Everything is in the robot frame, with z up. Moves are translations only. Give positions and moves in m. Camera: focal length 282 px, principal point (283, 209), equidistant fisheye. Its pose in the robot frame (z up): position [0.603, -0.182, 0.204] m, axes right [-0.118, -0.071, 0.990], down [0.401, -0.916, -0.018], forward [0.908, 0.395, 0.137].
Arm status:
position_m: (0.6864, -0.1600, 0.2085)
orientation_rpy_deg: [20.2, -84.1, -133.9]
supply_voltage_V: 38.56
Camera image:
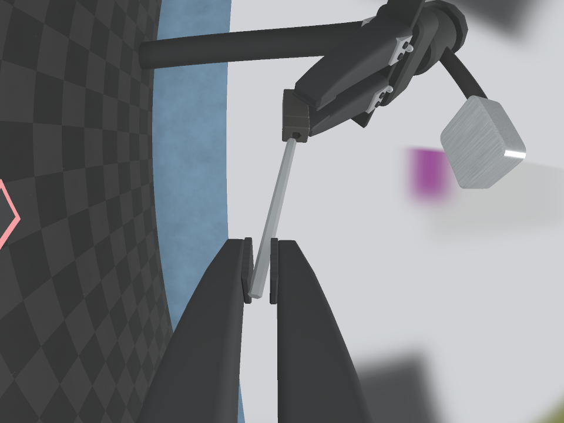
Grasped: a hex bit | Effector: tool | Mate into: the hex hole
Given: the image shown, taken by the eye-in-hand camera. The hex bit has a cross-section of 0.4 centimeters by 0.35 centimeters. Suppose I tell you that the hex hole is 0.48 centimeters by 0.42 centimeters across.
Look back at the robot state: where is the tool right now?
(0.6864, -0.1600, 0.2085)
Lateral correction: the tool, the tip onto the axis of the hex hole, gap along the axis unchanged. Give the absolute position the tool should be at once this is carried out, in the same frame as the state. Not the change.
(0.6831, -0.1601, 0.2096)
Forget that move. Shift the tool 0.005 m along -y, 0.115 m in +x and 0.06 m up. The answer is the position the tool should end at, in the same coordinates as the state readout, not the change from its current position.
(0.8014, -0.1650, 0.2685)
